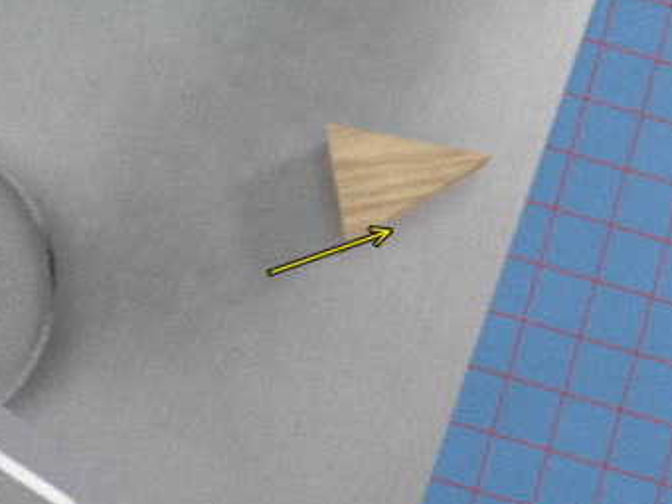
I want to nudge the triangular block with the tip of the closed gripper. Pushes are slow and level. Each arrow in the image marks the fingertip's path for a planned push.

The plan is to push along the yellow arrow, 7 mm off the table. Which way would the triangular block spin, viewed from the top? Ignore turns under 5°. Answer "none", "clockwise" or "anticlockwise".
anticlockwise
